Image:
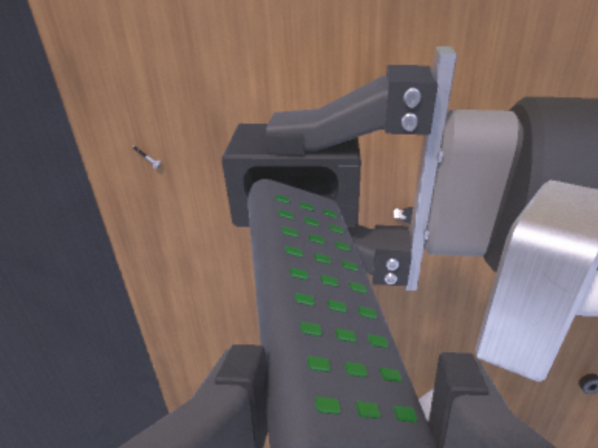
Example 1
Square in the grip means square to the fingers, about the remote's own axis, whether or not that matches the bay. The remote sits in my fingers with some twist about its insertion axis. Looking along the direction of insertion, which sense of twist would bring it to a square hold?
Counterclockwise
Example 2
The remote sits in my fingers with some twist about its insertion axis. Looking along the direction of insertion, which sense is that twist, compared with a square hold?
Clockwise
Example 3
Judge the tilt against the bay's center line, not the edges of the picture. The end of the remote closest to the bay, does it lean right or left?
It leans left.
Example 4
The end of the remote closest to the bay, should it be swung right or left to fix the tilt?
It should be swung right.
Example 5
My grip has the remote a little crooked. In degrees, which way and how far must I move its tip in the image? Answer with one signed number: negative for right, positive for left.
-10°
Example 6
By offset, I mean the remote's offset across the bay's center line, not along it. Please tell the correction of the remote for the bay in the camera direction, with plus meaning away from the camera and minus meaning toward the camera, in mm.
-5 mm
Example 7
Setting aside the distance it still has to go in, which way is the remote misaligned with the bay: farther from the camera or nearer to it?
Farther
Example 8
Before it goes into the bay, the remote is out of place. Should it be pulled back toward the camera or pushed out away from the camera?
Pulled back
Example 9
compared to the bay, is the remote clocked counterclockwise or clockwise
clockwise
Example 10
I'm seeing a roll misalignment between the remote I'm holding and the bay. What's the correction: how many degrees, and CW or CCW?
22° CCW
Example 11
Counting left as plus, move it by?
2 mm
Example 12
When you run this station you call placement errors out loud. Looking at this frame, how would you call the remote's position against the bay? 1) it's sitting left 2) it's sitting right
2
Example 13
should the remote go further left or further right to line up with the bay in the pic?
further left
